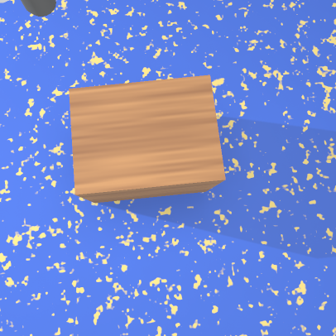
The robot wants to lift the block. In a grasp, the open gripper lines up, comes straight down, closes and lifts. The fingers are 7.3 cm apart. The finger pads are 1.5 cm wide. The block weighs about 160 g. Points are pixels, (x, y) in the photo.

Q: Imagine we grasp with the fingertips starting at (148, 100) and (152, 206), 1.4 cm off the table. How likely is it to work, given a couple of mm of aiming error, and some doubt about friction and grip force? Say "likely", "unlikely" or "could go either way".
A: likely
